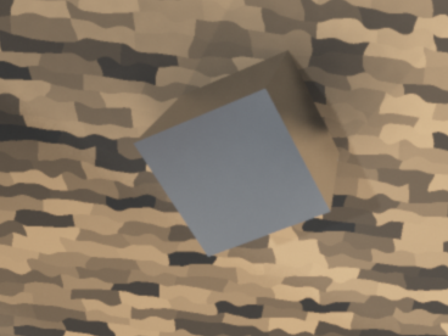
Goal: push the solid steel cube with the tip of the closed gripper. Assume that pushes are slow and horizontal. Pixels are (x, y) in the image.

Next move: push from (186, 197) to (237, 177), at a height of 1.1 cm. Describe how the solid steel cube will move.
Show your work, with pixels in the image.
In the image, it goes mostly right.
The center of mass is at (250, 148). Projected to the push's height, it's at (258, 132).
The push's line passes below the center of mass.
Pushing right, below the center of mass, turns it counterclockwise.
Answer: It slides, and turns counterclockwise by about 20° (seen from above).
